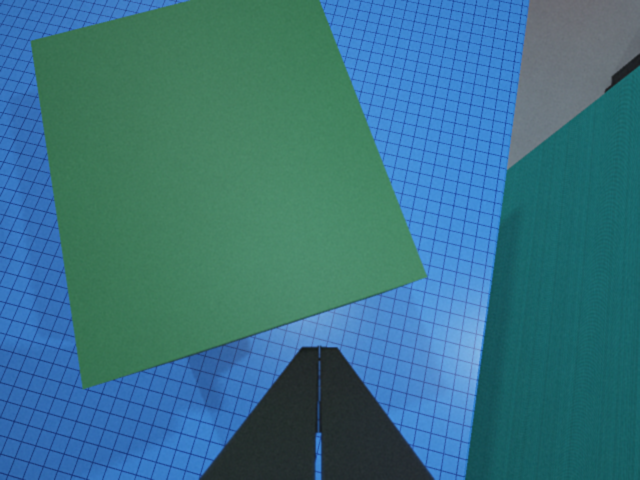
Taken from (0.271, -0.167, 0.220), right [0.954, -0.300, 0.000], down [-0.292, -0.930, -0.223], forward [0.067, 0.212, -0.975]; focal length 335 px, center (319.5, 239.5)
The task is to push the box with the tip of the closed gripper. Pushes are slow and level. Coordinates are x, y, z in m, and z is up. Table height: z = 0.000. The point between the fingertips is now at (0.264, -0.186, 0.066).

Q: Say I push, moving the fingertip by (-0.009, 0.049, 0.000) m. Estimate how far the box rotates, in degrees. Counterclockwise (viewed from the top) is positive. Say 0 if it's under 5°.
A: 0

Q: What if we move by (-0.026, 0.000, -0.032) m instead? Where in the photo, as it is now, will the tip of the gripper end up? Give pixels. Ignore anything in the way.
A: (272, 371)

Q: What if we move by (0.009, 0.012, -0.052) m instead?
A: (328, 326)

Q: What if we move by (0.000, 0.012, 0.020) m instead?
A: (309, 339)

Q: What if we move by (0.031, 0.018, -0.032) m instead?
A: (363, 304)

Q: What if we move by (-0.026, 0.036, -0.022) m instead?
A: (251, 303)

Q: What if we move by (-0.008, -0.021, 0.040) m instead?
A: (316, 459)

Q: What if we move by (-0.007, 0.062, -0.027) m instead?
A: (273, 247)
